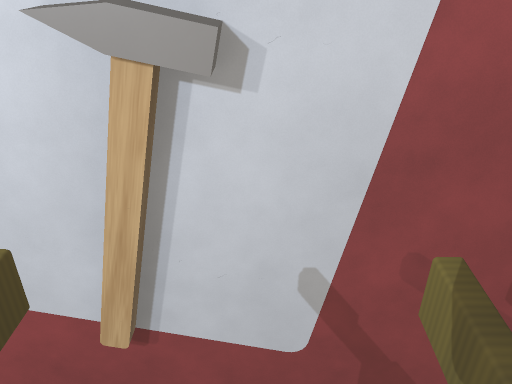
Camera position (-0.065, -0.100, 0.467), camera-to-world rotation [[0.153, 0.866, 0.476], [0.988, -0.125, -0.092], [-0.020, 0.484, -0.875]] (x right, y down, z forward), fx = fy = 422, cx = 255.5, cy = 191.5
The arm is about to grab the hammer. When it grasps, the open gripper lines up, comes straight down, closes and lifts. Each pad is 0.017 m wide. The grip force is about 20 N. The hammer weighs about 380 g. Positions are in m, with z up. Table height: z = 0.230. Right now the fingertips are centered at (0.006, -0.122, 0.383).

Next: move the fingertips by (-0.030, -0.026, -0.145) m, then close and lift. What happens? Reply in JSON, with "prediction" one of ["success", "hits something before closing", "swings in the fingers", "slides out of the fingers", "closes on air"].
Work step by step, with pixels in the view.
Open fingertips: (89, 59) and (285, 61)
Their height above the table: 0.009 m
Way in: clear.
The fingers overlap it by 0.015 m from their tips.
Width at the pads: 0.056 m
Once gripped, the pads press on it about 10° from head-on.
Weight: about 380 g
Center of mass: (140, 63), 0.011 m horizontally from the middle of where it's gripped
The pads can hold that.
Answer: {"prediction": "success"}

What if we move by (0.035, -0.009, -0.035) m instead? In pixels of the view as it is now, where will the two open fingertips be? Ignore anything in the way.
(86, 291) and (366, 296)

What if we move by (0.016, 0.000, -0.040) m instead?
(95, 239) and (386, 244)
